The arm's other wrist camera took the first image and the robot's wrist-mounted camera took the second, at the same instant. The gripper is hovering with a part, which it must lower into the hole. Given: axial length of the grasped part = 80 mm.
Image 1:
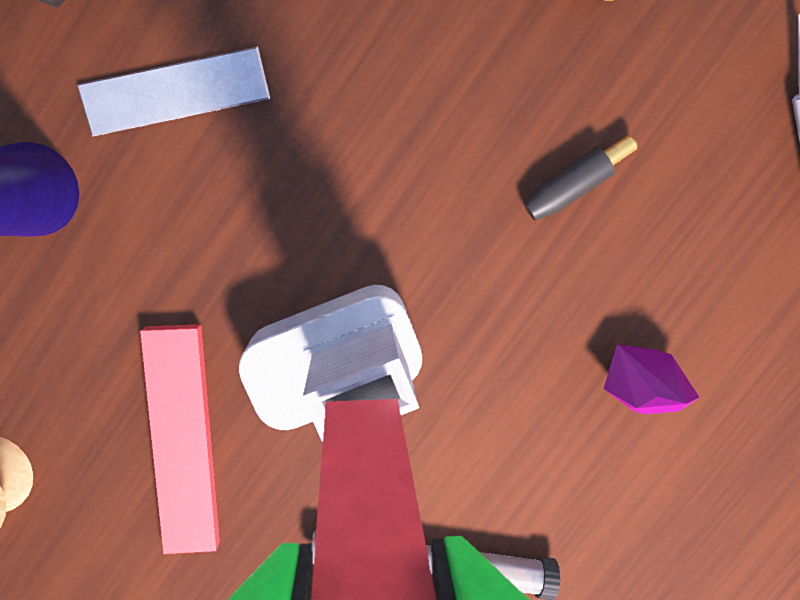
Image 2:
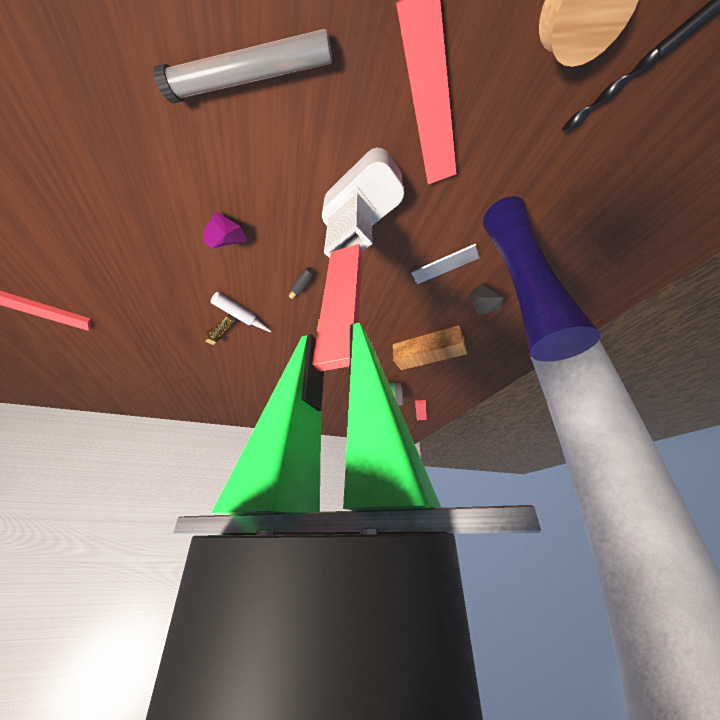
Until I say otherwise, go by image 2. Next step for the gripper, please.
Roll the part 21° anticlockwise, as seen from its rear end. Then slide it straight in.
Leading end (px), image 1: (362, 410)
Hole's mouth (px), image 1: (361, 402)
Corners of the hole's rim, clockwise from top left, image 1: (320, 403), (391, 376), (401, 400), (331, 428)
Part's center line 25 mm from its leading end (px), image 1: (364, 459)
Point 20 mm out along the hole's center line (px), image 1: (361, 433)
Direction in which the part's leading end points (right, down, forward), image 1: [-0.08, -0.24, 0.97]
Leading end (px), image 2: (346, 252)
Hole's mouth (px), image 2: (347, 248)
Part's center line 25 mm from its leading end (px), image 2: (343, 280)
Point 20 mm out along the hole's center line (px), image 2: (346, 270)
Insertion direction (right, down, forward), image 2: [0.01, -0.84, 0.54]
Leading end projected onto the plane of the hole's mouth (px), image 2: (346, 247)
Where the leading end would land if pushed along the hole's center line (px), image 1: (361, 404)
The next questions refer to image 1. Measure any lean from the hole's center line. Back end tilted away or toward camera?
away
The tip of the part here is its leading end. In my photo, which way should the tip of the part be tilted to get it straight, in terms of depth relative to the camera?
Away from the camera
